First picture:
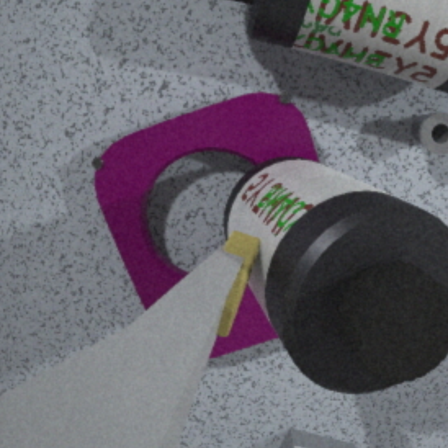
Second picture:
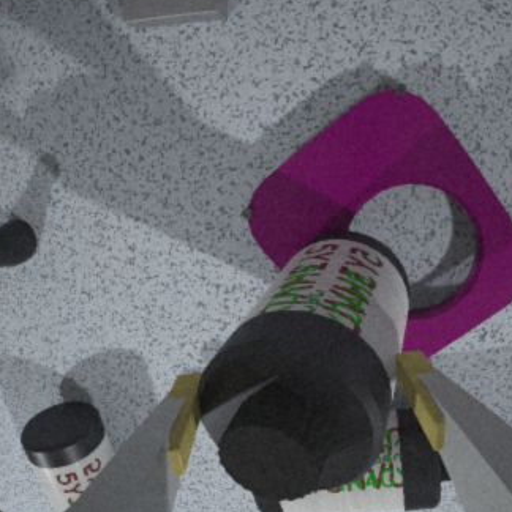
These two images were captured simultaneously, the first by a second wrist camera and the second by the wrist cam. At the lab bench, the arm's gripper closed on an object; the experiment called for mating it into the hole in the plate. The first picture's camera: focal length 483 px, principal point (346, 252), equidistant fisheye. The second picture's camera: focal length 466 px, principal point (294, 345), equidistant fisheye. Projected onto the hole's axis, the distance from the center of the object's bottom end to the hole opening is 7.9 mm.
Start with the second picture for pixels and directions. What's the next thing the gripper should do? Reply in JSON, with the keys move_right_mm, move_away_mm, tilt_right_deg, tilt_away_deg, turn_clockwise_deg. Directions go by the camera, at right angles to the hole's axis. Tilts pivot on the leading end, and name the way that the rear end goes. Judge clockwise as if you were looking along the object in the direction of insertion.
{"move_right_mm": 26.5, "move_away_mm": -7.7, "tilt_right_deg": 10, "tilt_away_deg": -3, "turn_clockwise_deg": 0}
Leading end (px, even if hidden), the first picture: (285, 218)
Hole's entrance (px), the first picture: (211, 220)
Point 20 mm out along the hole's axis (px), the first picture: (208, 237)
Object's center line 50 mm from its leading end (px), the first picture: (336, 264)
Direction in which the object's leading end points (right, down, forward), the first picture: [-0.39, -0.31, 0.87]
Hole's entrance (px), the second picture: (413, 253)
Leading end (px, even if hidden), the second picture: (348, 288)
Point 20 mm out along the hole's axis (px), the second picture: (420, 268)
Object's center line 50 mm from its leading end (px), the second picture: (315, 360)
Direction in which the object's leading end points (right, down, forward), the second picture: [0.28, -0.51, 0.81]
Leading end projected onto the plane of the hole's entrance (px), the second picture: (348, 281)
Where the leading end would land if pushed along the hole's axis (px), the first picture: (283, 213)
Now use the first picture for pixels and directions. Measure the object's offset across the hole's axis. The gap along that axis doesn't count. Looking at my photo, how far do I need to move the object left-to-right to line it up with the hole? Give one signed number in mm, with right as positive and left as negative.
-27.6 mm
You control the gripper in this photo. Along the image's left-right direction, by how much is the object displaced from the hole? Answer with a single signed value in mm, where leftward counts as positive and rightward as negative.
-27.6 mm
